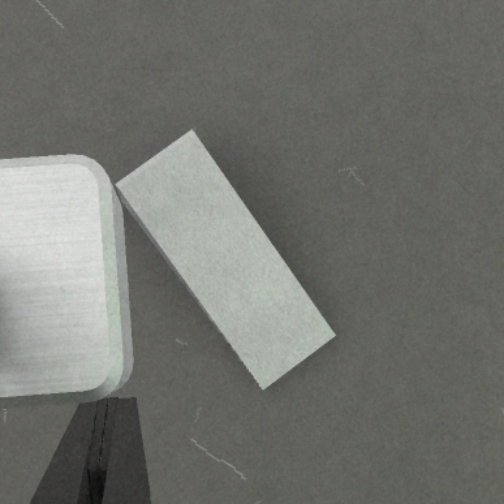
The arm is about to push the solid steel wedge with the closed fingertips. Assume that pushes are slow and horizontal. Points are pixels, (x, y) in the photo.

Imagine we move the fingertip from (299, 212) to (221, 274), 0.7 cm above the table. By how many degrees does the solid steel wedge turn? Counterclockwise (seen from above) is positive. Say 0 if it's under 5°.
-39

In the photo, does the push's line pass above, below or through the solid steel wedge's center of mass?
Below it

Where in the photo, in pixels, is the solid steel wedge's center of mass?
(208, 238)

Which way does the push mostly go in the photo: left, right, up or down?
left
